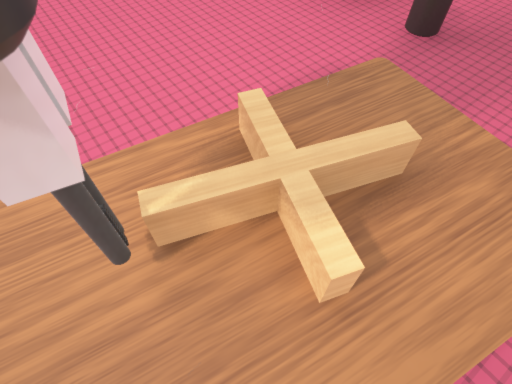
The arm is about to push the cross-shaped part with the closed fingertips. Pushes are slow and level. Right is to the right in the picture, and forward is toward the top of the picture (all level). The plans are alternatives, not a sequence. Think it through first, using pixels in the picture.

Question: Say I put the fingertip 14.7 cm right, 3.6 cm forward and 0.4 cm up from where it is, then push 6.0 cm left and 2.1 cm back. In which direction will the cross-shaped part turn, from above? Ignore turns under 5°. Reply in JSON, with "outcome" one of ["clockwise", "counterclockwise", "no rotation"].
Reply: Center of mass: (286, 181)
Path: (393, 183) to (288, 215)
Looking along the push, its line passes 2.7 cm left of the center of mass.
Pushing on the left turns it clockwise.
Answer: {"outcome": "clockwise"}

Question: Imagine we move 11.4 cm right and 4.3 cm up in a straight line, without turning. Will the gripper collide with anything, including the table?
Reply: Path of the gripper's tip: (118, 245) to (366, 197)
Height above the table: 1.9 cm to 6.2 cm
After 1.5 cm, a finger hits the cross-shaped part at (146, 223).
Answer: Yes.

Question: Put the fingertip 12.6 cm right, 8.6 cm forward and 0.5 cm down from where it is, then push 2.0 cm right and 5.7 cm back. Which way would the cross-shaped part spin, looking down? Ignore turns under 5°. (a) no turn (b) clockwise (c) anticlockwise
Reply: Center of mass: (286, 181)
Path: (338, 133) to (388, 203)
Looking along the push, its line passes 5.0 cm left of the center of mass.
Pushing on the left turns it clockwise.
Answer: b
